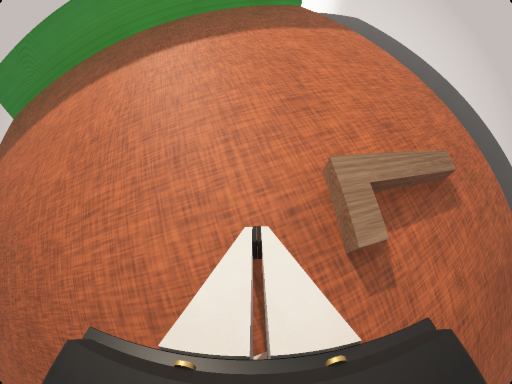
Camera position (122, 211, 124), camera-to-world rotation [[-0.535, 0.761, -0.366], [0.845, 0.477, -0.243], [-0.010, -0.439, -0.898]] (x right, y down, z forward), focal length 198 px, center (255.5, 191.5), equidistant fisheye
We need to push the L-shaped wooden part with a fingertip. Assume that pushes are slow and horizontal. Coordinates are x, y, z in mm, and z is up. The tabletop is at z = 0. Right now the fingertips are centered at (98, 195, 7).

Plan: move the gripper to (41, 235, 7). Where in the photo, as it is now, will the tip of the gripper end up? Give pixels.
(347, 194)

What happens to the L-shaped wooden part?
It slides along with almost no turn.
